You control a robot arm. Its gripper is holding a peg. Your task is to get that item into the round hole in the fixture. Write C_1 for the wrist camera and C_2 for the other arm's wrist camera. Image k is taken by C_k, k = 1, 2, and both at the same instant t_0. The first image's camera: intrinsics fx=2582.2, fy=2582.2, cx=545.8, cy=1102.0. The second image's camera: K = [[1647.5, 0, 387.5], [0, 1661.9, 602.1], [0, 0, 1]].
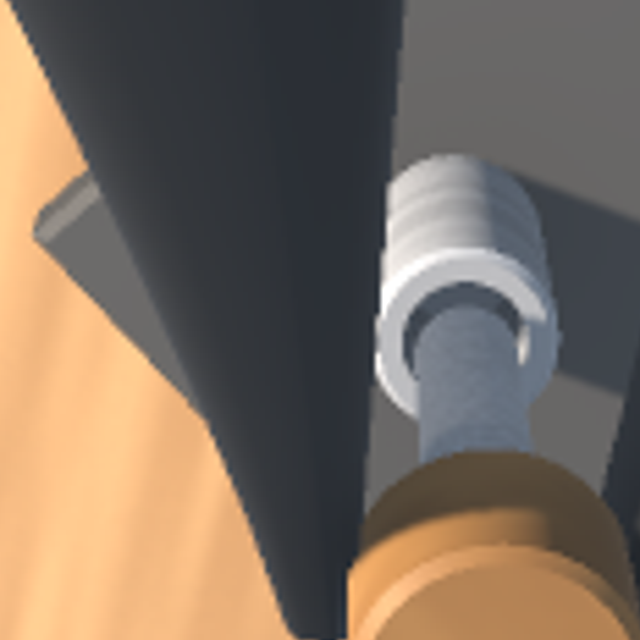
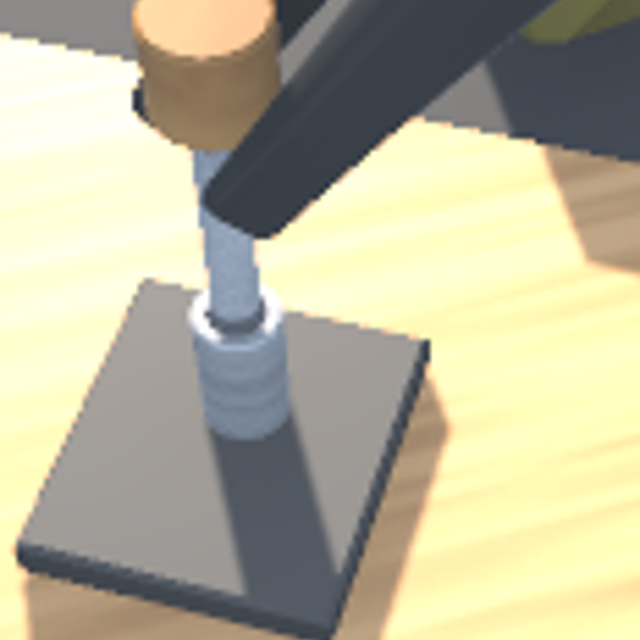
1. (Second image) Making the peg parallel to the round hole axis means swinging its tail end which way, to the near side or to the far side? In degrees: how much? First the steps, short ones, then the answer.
Tip at (235, 300)
30 mm back along its center line: (206, 34)
If it were straight, that would be at (206, 34)
The difference has a component of 0.0 px to the near side
At about 8.73 px/mm, that's 0.0 / 8.73 = 0.0 mm
Its tail end leans asin(0.0 / 30) = 0° that way
Final answer: 0°
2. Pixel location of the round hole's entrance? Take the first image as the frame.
(465, 344)
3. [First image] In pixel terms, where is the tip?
(466, 357)
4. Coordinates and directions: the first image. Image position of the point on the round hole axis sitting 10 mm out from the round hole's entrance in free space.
(473, 430)
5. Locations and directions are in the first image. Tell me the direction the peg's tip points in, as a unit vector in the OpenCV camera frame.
[-0.06, -0.61, 0.79]
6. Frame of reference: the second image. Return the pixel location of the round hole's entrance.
(236, 312)
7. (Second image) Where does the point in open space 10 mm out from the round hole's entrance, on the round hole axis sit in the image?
(228, 235)
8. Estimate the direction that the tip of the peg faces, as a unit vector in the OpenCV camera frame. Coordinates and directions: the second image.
[0.00, 0.53, 0.85]
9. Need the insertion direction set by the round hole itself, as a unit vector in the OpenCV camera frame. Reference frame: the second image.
[0.00, 0.53, 0.85]
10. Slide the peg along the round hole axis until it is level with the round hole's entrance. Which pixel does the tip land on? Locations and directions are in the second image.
(236, 312)
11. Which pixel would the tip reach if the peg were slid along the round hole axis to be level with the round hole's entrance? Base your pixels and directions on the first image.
(465, 344)
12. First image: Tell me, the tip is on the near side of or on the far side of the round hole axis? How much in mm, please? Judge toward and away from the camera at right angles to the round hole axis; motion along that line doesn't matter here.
0.0 mm
